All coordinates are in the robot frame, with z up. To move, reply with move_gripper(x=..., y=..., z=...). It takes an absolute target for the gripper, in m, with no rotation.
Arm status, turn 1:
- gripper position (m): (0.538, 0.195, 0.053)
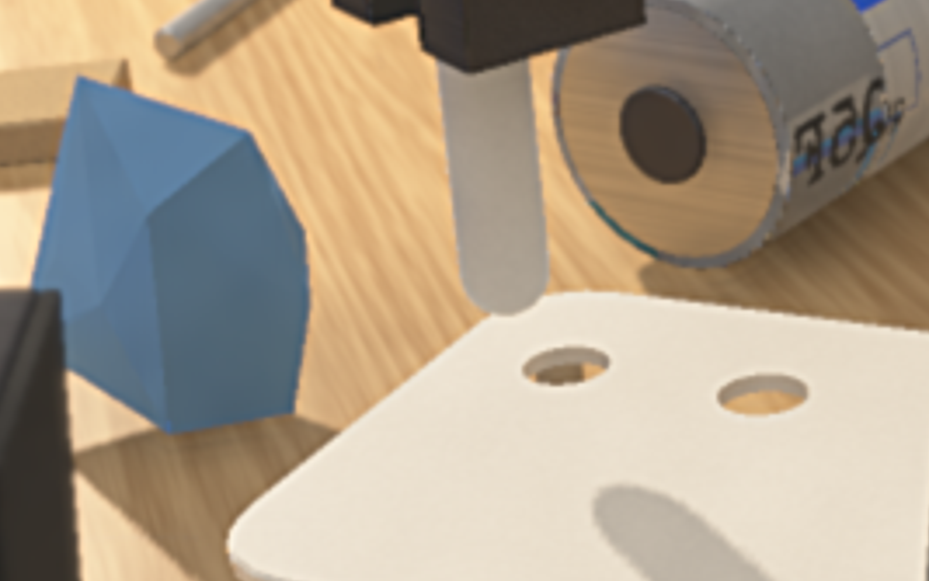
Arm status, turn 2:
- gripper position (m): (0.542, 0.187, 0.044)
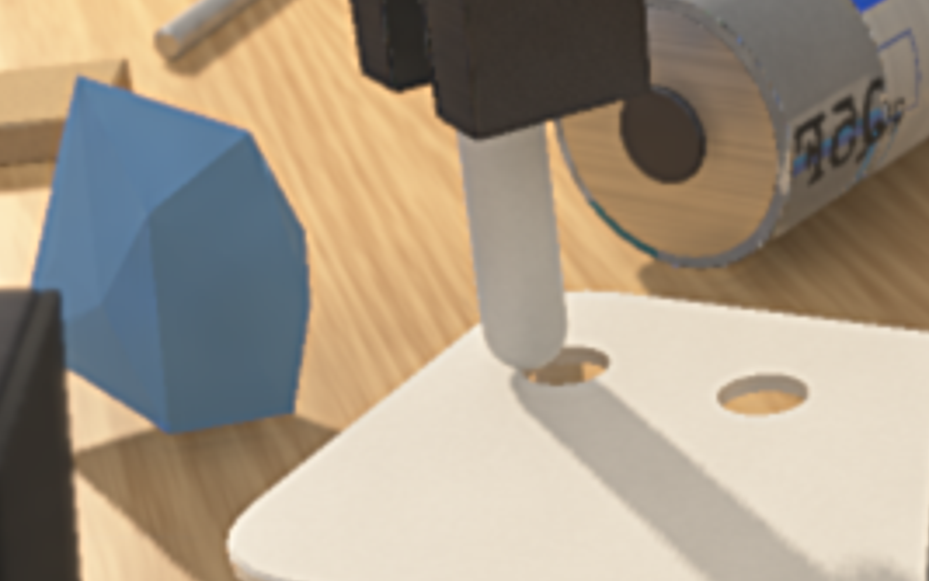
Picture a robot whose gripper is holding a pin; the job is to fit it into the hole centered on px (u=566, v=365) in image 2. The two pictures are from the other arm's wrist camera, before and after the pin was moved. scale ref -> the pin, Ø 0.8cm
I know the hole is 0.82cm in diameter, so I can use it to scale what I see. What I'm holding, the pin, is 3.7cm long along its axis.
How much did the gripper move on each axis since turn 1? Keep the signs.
(0.004, -0.008, -0.009)
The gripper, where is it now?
(0.542, 0.187, 0.044)
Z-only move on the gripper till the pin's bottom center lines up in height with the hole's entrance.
move_gripper(x=0.542, y=0.187, z=0.044)
